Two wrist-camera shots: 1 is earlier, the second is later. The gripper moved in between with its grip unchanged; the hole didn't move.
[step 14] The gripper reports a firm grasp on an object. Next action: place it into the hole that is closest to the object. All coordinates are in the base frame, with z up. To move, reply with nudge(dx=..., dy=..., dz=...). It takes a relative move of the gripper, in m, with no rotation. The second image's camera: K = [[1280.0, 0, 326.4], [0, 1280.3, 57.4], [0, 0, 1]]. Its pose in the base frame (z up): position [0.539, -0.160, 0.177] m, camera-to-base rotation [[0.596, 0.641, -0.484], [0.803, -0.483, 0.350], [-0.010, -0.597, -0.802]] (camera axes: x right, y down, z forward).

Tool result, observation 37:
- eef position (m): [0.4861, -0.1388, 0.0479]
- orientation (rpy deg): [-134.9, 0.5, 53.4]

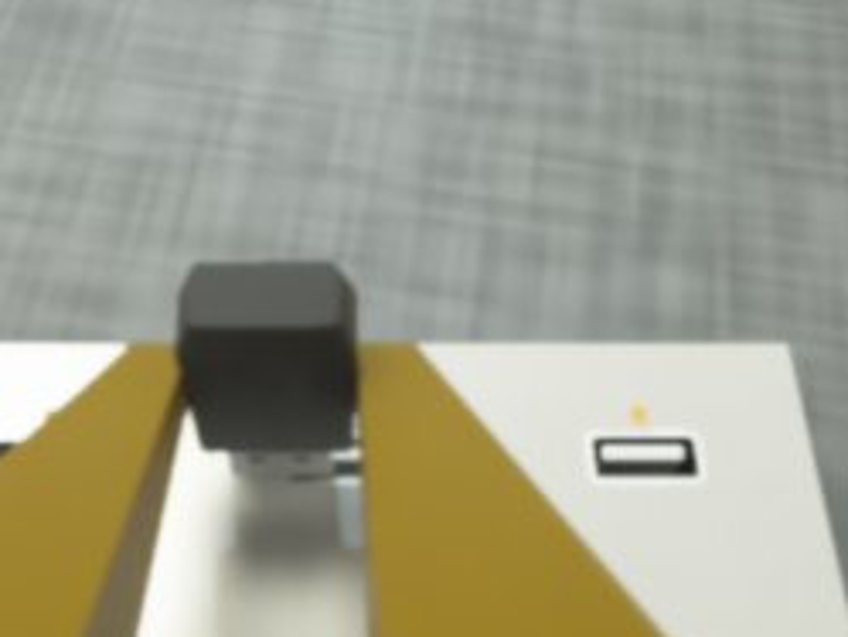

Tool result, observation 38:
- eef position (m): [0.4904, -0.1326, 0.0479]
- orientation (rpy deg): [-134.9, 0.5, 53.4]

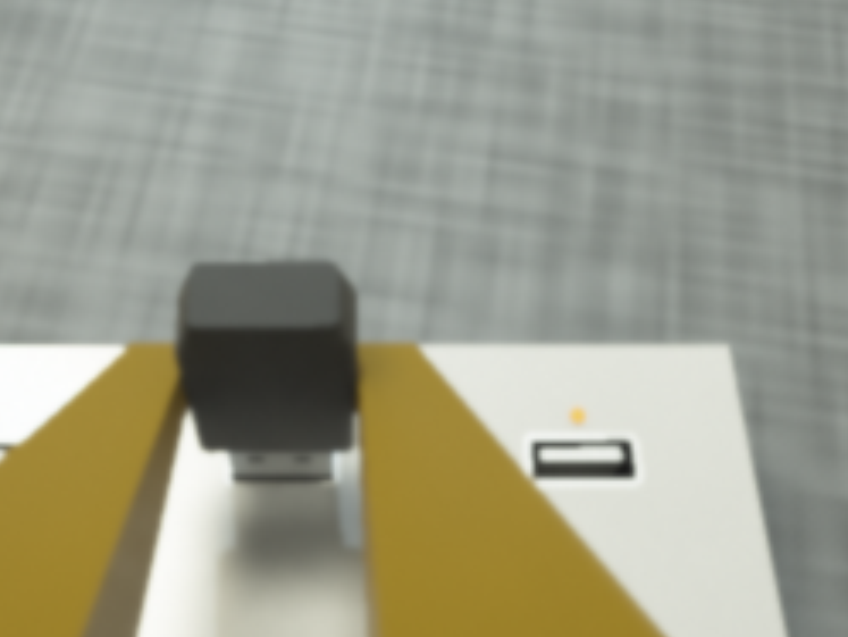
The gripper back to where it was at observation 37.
nudge(dx=-0.0043, dy=-0.0062, dz=0.0000)
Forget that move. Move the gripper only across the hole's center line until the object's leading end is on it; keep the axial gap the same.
nudge(dx=-0.0001, dy=0.0000, dz=0.0000)
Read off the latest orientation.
[-134.9, 0.5, 53.4]
